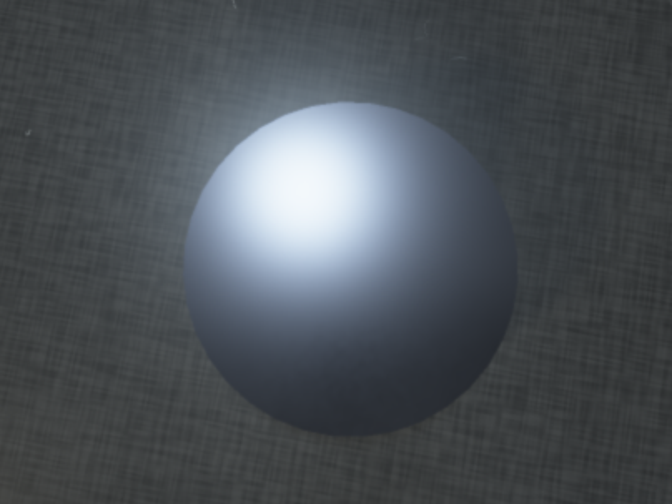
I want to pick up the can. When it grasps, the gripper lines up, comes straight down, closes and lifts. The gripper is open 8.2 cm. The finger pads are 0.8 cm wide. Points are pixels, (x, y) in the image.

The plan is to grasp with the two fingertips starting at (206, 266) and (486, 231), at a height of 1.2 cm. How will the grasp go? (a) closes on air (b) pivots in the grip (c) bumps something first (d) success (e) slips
c
